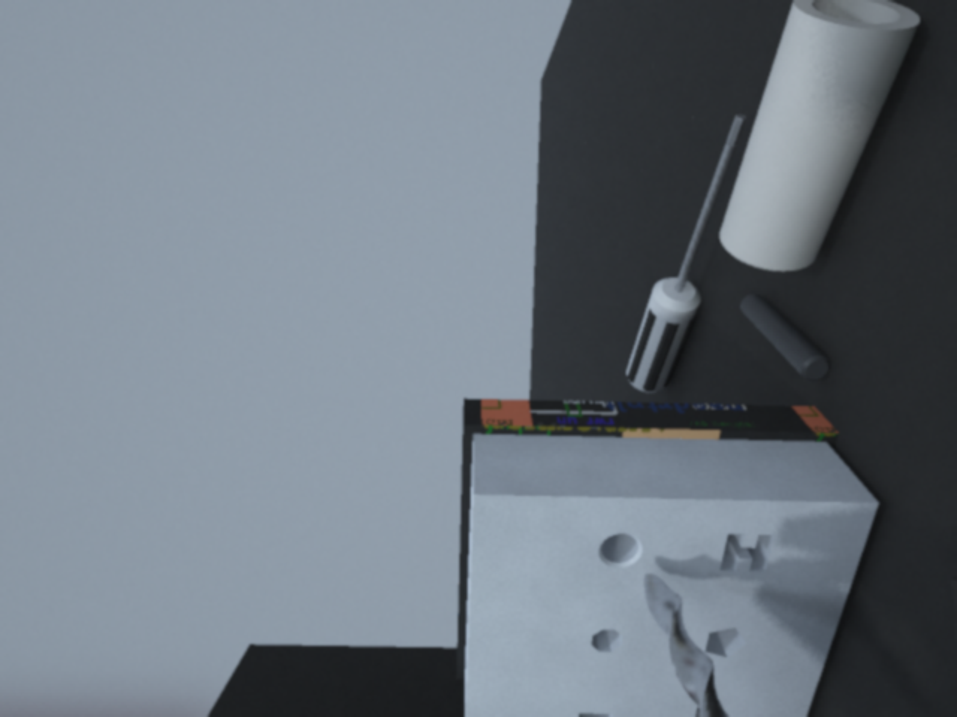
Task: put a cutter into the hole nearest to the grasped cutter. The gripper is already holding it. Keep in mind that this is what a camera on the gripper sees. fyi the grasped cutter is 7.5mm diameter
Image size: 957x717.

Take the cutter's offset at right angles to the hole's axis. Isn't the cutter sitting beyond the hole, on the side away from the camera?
Yes
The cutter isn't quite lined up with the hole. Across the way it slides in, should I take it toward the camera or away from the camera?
toward
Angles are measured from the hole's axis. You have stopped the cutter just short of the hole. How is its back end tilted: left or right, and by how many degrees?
Right, 4°
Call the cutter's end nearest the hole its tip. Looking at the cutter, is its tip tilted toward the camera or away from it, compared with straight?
away
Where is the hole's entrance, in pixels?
(620, 550)
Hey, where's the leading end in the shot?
(656, 583)
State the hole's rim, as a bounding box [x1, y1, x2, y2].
[601, 536, 639, 565]
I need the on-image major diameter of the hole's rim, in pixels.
37 px
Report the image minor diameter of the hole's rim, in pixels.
29 px
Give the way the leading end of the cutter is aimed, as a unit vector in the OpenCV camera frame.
[-0.04, -0.31, 0.95]
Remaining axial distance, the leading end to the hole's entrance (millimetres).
7.4 mm
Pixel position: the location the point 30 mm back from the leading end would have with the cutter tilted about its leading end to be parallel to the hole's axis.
(694, 698)
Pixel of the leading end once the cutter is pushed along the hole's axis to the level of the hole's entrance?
(648, 561)
